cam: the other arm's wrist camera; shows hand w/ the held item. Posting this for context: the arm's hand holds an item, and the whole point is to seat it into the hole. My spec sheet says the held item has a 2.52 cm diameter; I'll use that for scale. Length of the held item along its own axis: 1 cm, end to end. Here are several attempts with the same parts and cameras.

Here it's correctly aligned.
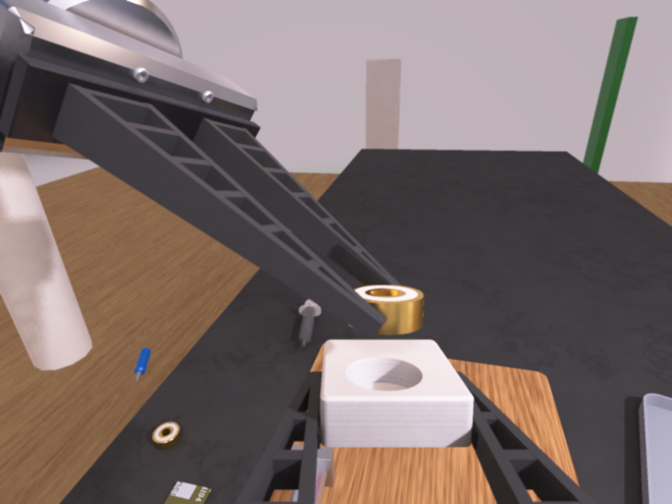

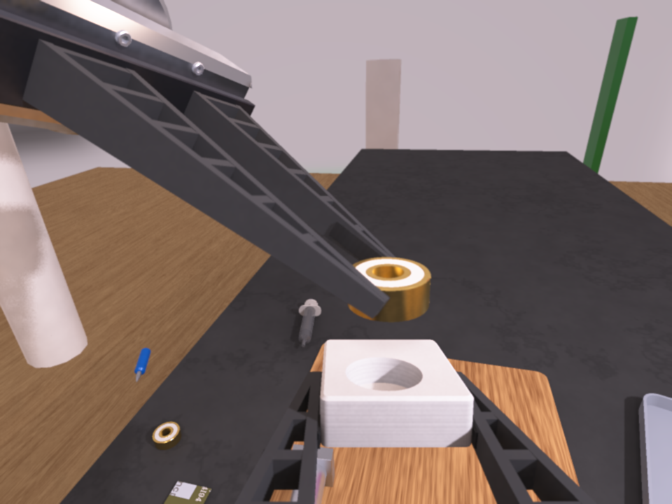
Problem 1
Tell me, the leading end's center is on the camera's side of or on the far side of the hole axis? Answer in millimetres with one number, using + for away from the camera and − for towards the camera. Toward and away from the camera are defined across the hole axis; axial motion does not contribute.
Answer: -8.3

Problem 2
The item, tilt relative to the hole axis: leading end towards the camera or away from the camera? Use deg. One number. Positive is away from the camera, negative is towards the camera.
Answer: 12

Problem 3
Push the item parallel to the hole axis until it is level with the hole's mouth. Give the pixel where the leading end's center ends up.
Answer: (386, 384)

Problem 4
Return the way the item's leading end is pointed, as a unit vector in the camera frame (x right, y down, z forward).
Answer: [0.03, 0.94, 0.34]

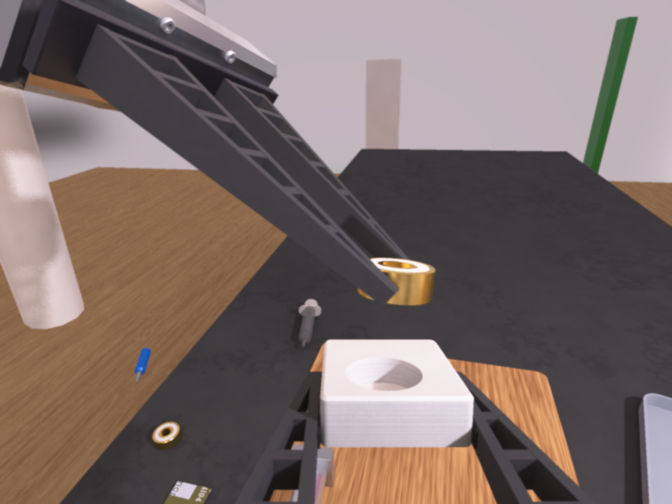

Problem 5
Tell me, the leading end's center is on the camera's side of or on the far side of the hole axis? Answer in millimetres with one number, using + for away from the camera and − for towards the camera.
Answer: 3.4

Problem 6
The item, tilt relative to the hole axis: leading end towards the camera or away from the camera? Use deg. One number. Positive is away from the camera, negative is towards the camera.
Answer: 1

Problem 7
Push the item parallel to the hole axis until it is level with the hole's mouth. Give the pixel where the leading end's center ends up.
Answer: (392, 368)

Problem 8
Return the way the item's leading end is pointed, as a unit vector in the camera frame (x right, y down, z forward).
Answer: [-0.08, 0.98, 0.17]

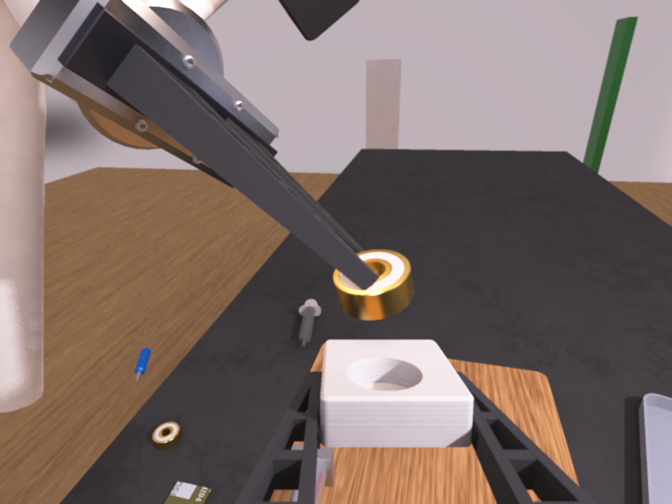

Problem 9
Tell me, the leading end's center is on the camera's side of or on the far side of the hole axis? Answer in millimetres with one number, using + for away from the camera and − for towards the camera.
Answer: 0.9

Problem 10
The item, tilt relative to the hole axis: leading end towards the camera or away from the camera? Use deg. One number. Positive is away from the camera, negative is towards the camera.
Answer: 25

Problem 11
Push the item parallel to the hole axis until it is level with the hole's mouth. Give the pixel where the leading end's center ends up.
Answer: (374, 371)

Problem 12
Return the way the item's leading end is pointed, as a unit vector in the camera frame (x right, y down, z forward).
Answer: [0.20, 0.84, 0.51]

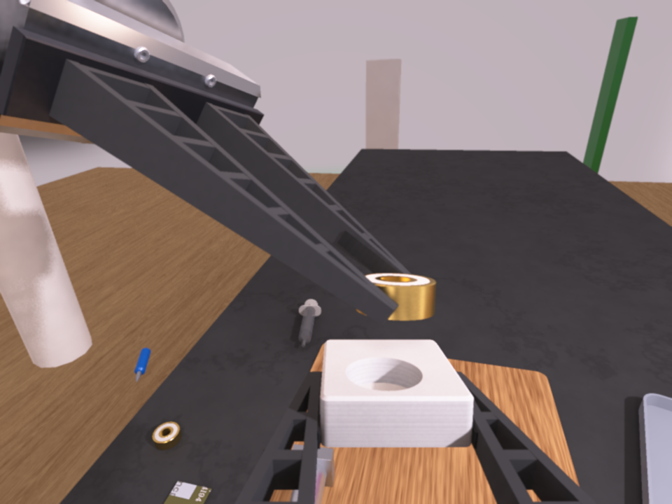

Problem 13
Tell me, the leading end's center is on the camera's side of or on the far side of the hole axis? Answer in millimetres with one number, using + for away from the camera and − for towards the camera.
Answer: -4.0

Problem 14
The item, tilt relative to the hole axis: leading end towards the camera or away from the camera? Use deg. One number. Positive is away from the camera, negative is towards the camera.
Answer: -2

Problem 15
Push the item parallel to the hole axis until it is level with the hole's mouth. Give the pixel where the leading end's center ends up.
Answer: (393, 378)

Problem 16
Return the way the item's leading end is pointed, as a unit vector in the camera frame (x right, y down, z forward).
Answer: [-0.02, 0.99, 0.10]

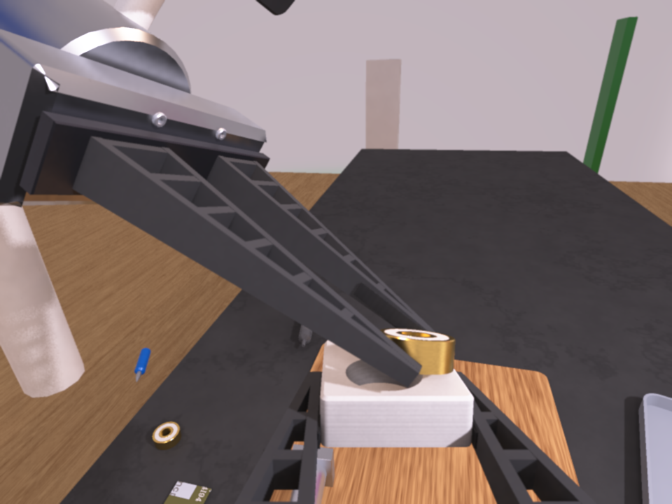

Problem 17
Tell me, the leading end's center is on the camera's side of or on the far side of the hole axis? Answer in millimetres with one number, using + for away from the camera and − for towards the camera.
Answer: -1.3

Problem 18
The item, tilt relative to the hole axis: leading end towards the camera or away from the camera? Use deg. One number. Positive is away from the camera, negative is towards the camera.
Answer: -11

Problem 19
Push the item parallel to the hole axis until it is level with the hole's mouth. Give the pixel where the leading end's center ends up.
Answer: (413, 376)

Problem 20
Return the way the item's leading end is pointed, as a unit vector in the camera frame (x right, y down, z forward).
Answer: [-0.08, 1.00, -0.05]

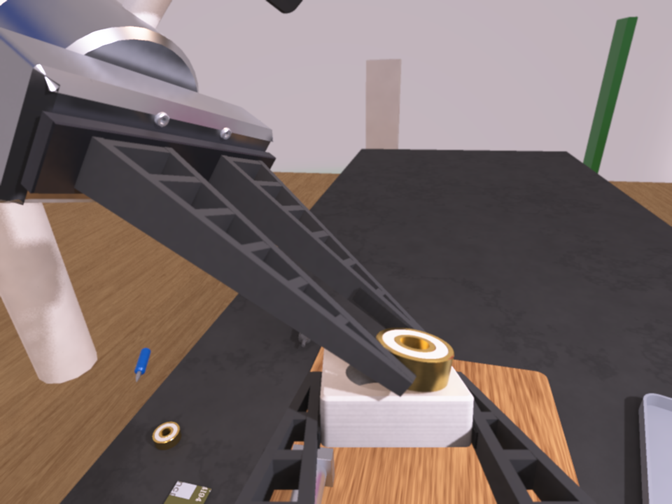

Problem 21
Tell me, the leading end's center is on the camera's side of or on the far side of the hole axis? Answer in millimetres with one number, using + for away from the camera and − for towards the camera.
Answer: -2.9

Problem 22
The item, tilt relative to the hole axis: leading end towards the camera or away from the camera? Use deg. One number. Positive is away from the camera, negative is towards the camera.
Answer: 2

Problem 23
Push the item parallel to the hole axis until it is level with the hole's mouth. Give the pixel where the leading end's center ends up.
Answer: (409, 378)

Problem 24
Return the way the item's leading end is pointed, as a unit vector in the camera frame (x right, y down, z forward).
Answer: [-0.14, 0.97, 0.19]
